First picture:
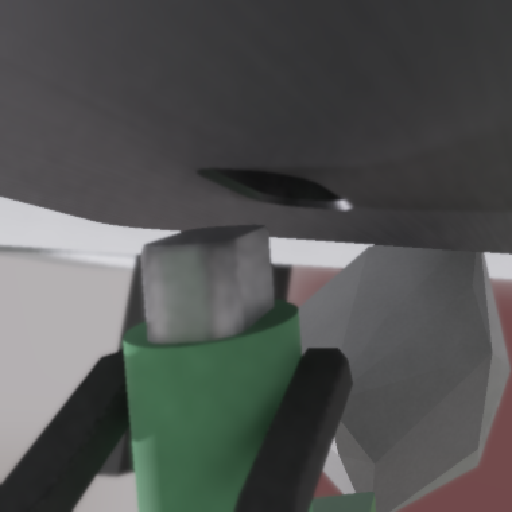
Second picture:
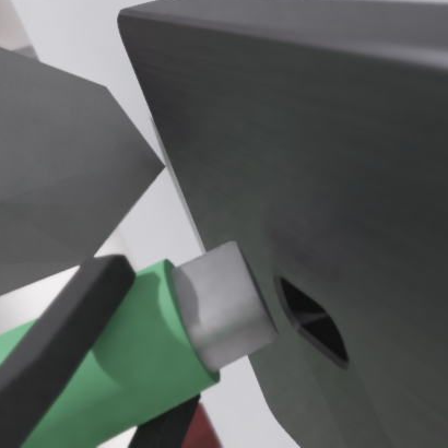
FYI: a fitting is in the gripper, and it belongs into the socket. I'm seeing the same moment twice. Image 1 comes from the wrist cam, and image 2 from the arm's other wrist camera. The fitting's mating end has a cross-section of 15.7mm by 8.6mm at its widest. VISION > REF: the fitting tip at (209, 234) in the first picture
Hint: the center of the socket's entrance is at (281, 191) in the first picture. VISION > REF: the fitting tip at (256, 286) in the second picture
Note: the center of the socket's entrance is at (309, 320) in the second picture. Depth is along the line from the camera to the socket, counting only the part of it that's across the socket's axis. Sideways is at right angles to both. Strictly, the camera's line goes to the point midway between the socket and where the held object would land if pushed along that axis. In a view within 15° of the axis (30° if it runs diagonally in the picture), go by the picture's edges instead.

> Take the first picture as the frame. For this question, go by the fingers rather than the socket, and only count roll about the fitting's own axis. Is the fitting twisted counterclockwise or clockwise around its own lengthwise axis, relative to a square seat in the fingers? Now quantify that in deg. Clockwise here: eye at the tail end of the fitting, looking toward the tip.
8° clockwise

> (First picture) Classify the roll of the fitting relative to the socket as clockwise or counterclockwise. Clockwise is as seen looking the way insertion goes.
clockwise

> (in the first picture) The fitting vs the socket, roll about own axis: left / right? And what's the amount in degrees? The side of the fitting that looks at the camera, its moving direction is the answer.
8° right

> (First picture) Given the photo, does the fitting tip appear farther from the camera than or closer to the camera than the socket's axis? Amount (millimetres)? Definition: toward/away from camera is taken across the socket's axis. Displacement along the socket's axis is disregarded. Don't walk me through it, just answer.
5.4 mm farther

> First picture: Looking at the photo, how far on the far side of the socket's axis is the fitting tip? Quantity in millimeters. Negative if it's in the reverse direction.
+5.4

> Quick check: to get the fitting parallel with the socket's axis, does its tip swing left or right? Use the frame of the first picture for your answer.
right

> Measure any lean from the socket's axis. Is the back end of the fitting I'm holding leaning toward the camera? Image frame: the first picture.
No.

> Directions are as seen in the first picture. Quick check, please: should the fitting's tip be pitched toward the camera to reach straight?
No

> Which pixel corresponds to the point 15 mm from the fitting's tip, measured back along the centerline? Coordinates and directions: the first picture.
(221, 381)

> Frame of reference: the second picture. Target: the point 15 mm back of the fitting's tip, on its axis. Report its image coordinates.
(143, 342)

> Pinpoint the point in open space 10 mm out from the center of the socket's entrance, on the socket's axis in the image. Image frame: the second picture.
(244, 362)

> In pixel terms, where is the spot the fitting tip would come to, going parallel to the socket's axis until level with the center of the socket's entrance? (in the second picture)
(285, 270)

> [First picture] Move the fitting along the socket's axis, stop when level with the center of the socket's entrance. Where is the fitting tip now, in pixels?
(217, 191)
